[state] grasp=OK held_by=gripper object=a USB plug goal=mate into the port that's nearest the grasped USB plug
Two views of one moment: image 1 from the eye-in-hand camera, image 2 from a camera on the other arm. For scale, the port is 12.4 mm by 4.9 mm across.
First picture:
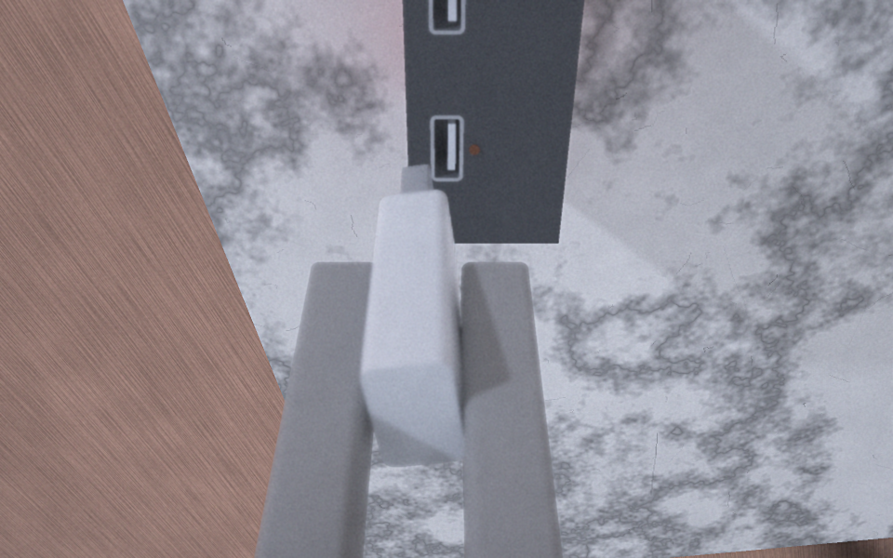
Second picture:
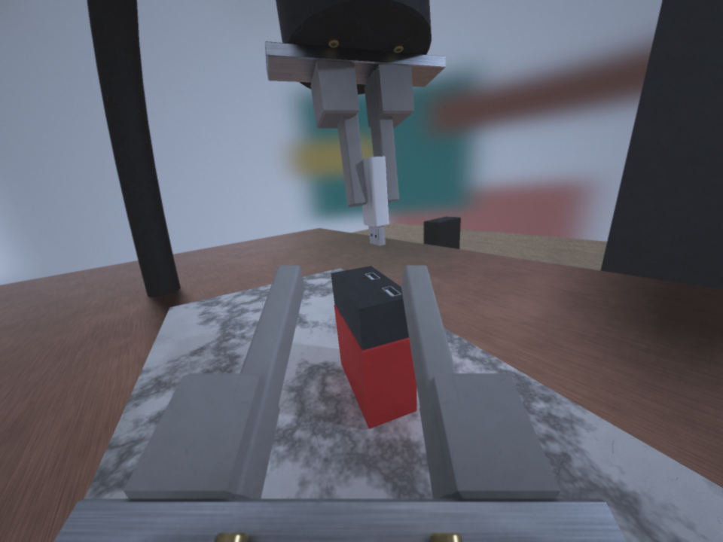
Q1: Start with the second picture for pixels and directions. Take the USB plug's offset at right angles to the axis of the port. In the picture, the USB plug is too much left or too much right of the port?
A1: Too much right
